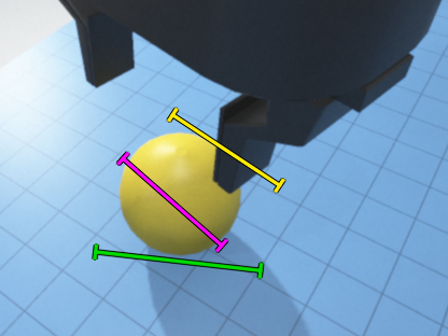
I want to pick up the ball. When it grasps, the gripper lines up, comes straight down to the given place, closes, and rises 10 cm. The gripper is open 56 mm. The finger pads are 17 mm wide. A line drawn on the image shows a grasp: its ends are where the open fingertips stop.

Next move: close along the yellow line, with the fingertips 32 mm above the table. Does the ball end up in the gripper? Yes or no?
No
